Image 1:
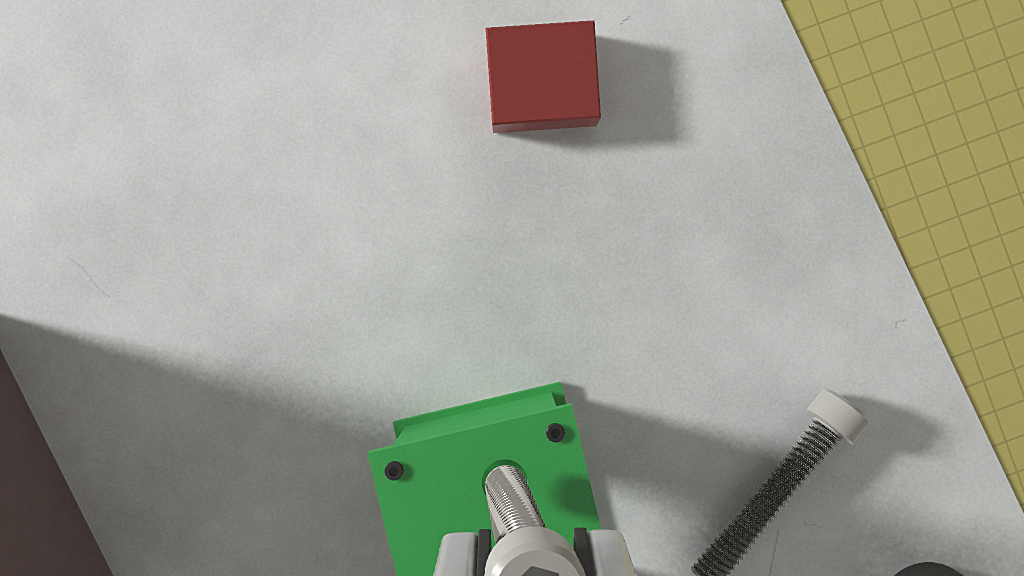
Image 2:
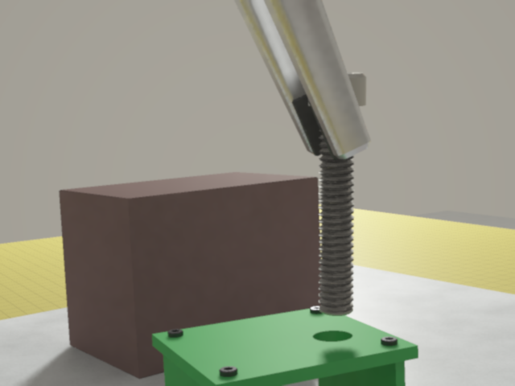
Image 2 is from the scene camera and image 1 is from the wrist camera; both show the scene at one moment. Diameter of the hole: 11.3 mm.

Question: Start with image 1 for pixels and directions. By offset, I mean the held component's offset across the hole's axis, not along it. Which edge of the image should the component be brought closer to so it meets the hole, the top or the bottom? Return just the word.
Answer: bottom
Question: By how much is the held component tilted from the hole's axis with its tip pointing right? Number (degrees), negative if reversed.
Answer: -5
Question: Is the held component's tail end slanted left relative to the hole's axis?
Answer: No
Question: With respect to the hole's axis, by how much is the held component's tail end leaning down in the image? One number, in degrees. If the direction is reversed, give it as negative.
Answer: -1
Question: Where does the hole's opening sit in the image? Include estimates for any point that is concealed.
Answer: (504, 482)
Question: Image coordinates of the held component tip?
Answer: (505, 485)
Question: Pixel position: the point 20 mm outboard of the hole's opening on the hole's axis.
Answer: (504, 506)
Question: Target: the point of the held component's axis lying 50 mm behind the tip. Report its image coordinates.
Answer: (527, 557)
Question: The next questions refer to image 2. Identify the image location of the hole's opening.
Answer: (332, 336)
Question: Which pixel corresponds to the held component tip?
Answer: (336, 310)
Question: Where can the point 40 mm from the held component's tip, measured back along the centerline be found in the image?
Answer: (336, 170)
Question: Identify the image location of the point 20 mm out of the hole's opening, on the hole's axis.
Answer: (330, 266)
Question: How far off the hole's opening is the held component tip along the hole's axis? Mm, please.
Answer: 7 mm
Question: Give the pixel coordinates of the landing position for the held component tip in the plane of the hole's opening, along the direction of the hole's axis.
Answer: (337, 335)
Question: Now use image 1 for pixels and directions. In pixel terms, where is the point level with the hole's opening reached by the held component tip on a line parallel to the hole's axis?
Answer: (505, 477)
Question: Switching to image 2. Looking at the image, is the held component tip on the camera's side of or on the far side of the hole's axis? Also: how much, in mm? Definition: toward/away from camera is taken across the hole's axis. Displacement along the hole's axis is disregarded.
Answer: 0 mm
